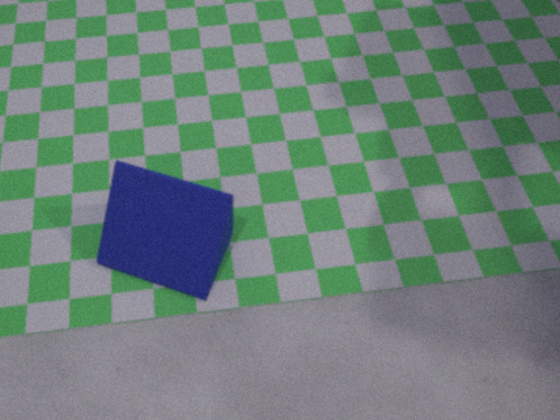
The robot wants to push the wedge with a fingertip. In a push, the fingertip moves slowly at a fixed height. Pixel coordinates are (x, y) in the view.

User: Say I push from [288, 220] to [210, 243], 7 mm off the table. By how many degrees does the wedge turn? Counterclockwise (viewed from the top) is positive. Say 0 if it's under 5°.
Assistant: -6
